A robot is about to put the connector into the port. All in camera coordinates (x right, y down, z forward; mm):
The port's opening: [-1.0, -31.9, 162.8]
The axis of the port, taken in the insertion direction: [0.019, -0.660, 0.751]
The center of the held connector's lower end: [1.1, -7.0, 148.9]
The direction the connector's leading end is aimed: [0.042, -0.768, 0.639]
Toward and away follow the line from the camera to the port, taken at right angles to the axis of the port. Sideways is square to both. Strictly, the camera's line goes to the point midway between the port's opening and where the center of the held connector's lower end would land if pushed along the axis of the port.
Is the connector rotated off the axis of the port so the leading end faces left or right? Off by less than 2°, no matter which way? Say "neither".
neither

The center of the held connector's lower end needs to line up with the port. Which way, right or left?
Left

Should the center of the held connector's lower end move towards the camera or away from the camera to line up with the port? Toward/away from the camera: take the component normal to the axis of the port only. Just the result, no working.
Towards

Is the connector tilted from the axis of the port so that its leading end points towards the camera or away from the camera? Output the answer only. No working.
Towards
